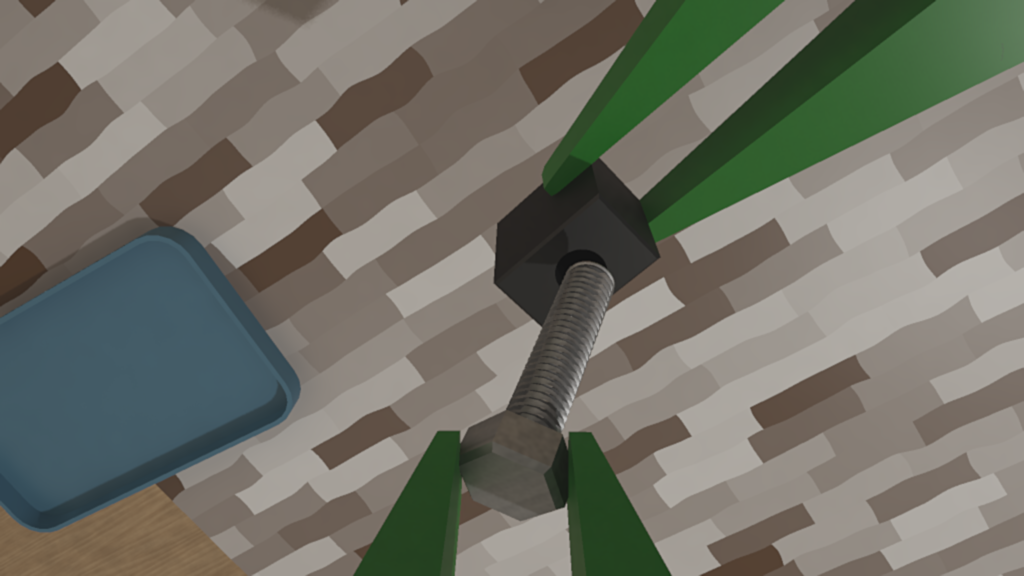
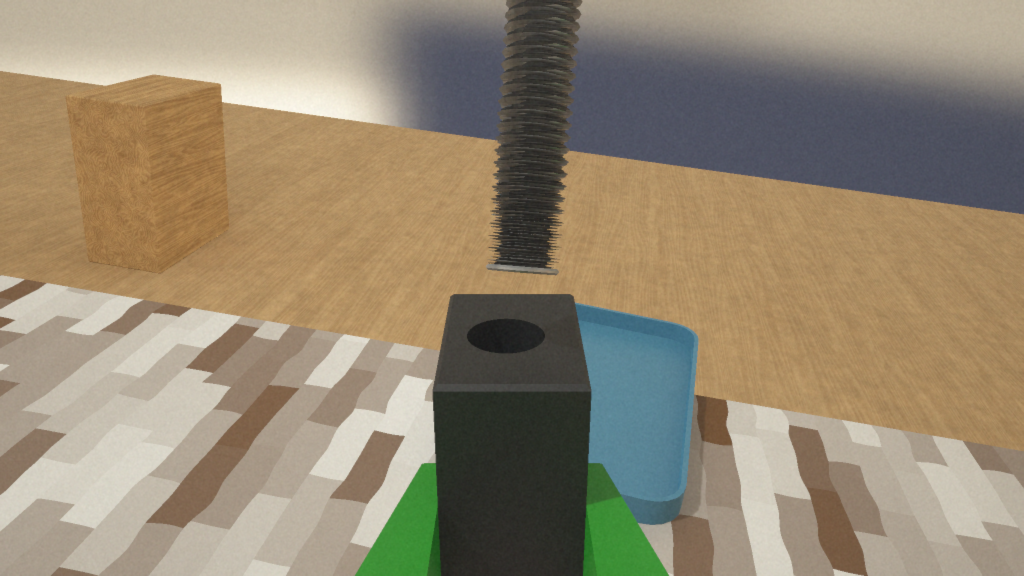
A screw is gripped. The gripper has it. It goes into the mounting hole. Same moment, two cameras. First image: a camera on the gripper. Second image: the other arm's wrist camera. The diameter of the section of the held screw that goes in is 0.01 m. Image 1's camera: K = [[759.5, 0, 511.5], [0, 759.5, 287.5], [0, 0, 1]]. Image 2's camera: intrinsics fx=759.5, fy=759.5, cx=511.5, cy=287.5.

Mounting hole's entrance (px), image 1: [581, 272]
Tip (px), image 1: [590, 280]
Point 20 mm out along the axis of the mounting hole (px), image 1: [588, 321]
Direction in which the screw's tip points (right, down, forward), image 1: [0.32, -0.61, 0.73]
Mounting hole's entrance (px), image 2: [505, 335]
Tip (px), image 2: [522, 272]
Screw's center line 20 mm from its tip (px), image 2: [534, 120]
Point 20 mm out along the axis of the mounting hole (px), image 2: [505, 198]
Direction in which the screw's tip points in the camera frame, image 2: [-0.08, 1.00, 0.03]
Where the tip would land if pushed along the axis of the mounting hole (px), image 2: [521, 346]
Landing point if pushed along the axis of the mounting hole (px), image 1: [586, 256]
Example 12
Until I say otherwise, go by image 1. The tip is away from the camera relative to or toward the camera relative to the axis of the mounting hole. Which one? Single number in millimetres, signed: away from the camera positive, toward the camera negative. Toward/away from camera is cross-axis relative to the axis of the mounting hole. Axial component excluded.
-3.7
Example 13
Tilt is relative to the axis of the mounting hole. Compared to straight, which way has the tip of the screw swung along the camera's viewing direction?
Toward the camera
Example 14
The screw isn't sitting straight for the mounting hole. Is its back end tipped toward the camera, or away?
Away
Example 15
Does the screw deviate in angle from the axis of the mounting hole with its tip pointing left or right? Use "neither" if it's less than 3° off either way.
Right
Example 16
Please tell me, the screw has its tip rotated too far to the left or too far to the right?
Too far to the right.
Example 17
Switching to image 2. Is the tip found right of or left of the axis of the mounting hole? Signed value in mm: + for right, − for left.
2.2
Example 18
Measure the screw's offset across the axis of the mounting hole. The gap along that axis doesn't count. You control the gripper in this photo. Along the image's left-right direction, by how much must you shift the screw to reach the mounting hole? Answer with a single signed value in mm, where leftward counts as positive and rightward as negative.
+2.2 mm
